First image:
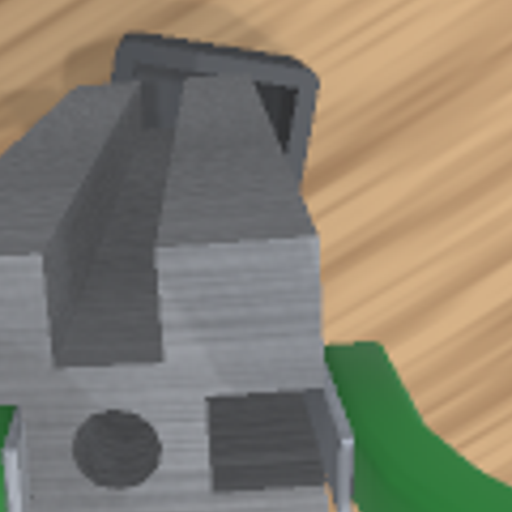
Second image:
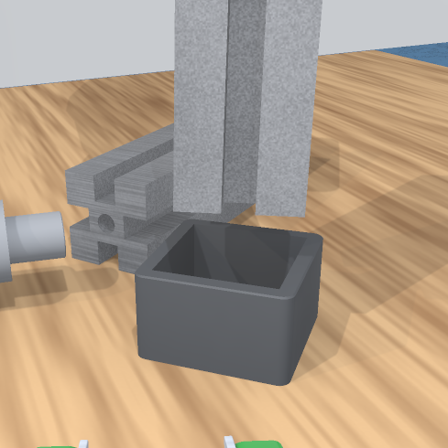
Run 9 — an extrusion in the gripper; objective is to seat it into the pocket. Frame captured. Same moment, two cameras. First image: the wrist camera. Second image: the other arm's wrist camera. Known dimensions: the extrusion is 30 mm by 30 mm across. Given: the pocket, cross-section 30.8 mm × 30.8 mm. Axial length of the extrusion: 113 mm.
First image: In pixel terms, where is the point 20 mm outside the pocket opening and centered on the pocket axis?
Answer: [207, 178]
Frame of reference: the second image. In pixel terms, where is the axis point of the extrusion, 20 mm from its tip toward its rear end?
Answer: [244, 114]
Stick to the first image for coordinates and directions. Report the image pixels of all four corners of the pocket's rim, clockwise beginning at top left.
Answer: [134, 62], [298, 88], [269, 246], [109, 222]
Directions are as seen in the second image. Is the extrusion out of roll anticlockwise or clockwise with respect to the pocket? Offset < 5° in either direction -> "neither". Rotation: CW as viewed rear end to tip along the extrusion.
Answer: Anticlockwise
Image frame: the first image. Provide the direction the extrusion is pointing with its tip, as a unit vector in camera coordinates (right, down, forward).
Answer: [0.07, -0.11, 0.99]
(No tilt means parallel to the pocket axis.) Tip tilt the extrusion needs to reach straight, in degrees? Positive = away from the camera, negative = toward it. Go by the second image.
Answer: +2°
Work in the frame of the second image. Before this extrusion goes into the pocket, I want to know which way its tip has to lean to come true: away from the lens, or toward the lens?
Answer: Away from the lens
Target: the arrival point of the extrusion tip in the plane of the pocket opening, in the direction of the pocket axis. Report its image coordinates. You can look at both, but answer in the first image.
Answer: [168, 151]
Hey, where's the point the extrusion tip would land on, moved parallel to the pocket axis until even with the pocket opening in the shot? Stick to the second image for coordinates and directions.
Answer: [239, 243]
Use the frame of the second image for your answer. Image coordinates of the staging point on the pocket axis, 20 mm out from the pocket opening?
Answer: [233, 176]
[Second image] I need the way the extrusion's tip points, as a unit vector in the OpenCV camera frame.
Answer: [0.02, 0.92, 0.39]
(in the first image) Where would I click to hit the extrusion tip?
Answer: [169, 165]
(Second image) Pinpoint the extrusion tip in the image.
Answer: [240, 194]
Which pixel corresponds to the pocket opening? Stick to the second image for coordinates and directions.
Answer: [232, 253]
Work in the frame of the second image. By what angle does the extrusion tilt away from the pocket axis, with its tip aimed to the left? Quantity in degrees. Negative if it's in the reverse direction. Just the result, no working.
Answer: 1
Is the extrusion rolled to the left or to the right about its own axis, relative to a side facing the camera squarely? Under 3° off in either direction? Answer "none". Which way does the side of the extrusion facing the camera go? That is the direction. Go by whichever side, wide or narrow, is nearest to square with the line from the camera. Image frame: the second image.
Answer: none
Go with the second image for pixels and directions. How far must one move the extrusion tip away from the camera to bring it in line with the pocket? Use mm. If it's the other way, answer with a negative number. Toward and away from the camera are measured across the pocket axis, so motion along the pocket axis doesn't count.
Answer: -6
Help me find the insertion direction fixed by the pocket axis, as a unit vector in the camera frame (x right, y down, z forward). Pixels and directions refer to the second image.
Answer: [0.05, 0.91, 0.42]
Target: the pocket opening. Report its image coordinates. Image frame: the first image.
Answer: [203, 156]
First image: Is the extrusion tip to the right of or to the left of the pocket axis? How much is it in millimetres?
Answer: Left, 6 mm
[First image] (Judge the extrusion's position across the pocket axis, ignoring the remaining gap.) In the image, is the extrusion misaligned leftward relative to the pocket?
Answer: Yes
